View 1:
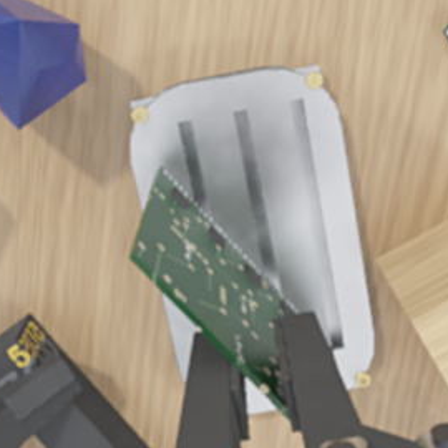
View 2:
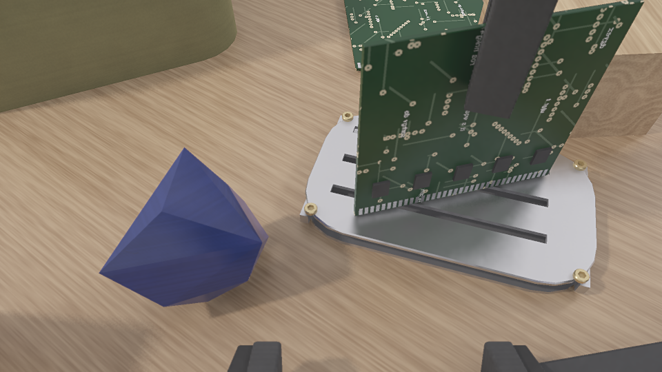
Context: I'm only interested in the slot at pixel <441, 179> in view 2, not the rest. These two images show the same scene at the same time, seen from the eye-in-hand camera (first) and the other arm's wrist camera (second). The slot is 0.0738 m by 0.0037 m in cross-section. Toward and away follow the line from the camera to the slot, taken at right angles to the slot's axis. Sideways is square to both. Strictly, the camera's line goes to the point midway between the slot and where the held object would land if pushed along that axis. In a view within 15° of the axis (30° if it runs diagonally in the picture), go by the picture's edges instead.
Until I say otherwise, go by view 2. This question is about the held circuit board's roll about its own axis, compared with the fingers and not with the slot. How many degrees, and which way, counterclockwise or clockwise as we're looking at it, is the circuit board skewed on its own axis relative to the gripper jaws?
31 degrees counterclockwise
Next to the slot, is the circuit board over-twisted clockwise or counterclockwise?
counterclockwise
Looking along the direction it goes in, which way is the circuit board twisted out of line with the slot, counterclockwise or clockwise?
It's twisted 31° counterclockwise out of line.
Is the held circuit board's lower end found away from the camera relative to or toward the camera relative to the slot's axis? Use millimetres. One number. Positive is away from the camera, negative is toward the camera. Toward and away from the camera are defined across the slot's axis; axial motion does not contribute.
-5.5
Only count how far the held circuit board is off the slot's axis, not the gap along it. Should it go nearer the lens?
No
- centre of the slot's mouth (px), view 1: (264, 240)
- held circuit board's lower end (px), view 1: (247, 260)
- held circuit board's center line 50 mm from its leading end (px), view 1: (256, 342)
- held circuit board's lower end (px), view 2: (452, 193)
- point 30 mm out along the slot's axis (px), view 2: (458, 119)
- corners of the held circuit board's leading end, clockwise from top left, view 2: (357, 211), (541, 172), (543, 176), (358, 215)
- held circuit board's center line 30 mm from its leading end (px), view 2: (472, 134)
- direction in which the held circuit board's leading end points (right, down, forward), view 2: [0.01, 0.61, 0.80]
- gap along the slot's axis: 0.7 mm
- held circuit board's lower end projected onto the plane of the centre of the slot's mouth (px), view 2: (452, 194)
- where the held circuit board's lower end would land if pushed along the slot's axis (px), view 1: (246, 259)
